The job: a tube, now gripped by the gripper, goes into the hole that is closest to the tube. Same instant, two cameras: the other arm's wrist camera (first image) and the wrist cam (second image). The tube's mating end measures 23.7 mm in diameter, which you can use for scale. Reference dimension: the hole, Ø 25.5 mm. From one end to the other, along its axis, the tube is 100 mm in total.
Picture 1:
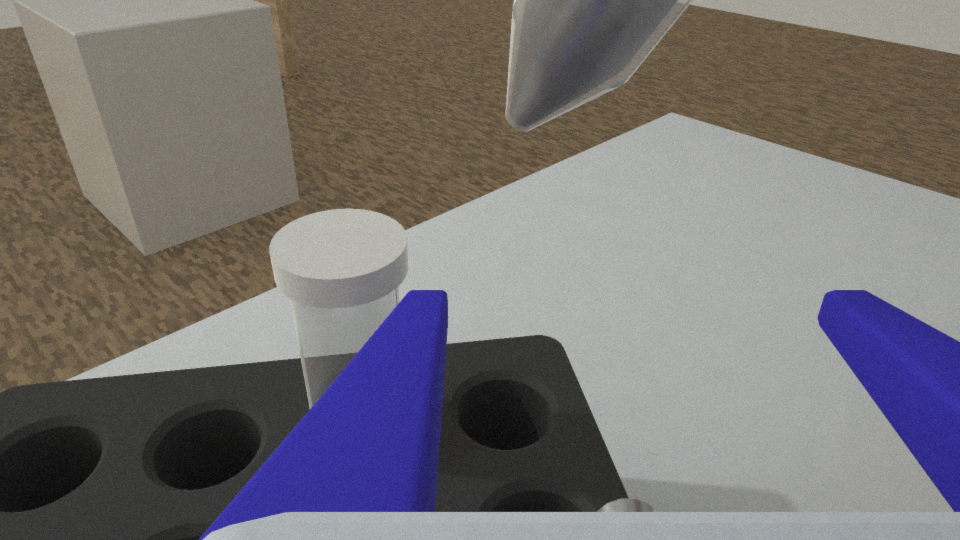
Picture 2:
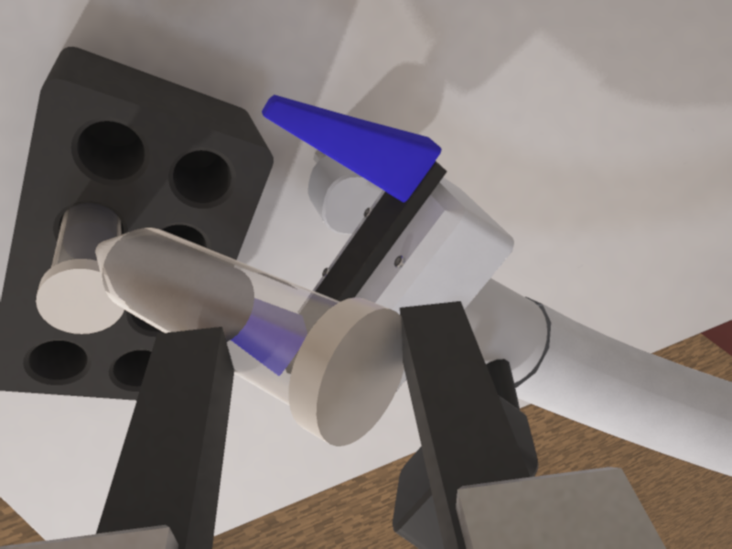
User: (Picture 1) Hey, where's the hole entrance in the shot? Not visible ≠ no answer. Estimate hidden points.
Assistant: (504, 407)
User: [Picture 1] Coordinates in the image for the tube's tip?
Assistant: (519, 119)
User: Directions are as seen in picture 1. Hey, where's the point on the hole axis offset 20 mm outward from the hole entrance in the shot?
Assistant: (507, 351)
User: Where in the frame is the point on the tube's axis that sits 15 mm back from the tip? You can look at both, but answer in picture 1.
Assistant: (556, 63)
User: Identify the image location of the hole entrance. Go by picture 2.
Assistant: (111, 152)
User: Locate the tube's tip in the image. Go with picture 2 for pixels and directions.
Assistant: (105, 250)
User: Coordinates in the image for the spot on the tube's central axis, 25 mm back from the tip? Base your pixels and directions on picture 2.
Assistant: (152, 273)
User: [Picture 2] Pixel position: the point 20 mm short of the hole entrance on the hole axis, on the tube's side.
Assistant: (110, 170)
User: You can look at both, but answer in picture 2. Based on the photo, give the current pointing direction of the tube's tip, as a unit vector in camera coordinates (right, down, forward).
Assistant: [-0.79, -0.28, 0.55]
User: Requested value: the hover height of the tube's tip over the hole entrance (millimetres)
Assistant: 81 mm
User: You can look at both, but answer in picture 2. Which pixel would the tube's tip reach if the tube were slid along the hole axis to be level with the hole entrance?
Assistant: (113, 155)
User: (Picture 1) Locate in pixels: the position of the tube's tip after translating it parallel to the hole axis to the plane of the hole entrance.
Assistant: (501, 410)
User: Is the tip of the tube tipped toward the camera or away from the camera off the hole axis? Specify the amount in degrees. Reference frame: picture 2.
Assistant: Away, 16°
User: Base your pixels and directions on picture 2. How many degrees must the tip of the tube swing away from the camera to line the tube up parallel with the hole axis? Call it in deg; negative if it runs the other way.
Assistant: -16
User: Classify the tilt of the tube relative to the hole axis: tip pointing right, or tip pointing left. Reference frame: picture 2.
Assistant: Left
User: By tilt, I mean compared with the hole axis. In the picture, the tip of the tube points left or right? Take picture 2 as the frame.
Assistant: left
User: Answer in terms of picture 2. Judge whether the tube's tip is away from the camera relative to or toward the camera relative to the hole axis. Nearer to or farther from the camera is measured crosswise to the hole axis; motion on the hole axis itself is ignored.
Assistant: Away
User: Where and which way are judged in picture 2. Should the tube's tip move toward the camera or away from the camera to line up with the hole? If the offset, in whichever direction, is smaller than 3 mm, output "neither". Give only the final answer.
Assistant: neither
